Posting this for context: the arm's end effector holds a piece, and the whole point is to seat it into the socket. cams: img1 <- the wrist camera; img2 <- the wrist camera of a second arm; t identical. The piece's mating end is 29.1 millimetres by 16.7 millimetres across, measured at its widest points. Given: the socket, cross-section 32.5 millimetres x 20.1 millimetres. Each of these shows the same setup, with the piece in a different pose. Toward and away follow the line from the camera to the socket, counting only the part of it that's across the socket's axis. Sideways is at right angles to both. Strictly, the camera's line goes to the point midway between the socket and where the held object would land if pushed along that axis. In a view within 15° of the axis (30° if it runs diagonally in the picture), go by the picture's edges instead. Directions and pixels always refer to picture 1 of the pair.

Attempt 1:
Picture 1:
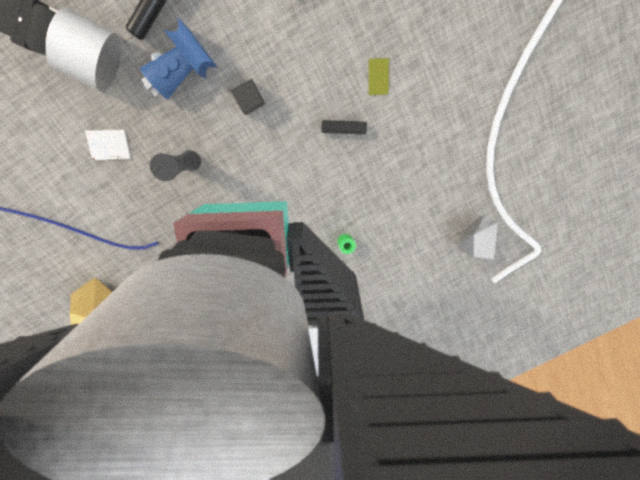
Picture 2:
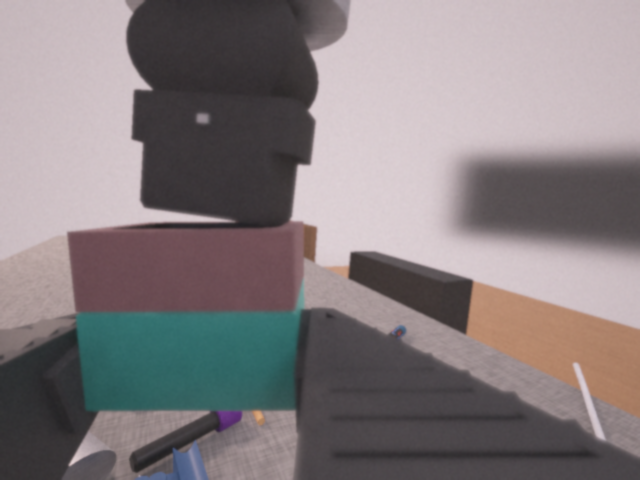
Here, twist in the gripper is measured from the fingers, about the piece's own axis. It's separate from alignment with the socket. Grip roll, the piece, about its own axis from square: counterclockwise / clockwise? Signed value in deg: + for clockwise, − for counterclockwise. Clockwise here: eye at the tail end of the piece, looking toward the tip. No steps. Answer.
12

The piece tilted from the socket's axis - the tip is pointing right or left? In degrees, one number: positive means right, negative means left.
-7

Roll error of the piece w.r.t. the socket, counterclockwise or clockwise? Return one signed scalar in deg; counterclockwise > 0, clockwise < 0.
-12
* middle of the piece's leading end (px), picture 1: [234, 254]
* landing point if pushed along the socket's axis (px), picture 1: [236, 252]

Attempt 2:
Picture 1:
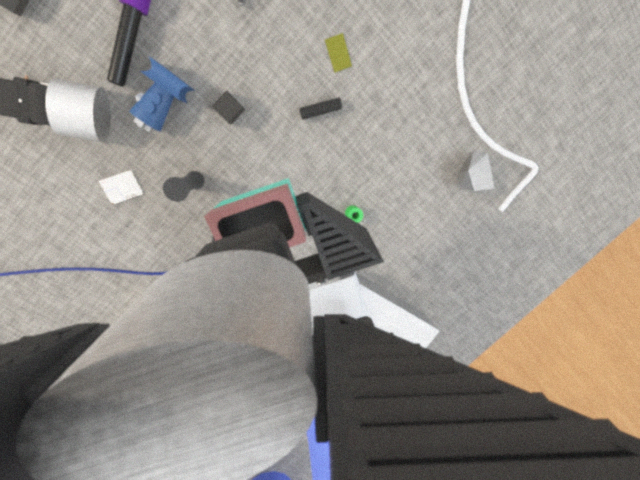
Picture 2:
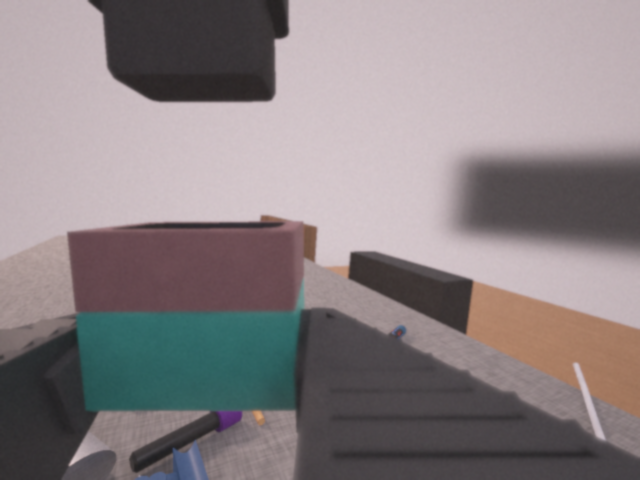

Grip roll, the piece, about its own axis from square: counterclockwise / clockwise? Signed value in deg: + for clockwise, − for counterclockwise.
-16

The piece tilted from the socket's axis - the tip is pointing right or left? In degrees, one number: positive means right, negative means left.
0

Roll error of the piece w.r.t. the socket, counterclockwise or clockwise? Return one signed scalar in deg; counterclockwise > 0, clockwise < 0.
0
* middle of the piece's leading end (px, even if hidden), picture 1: [247, 252]
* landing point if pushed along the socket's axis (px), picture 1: [256, 230]
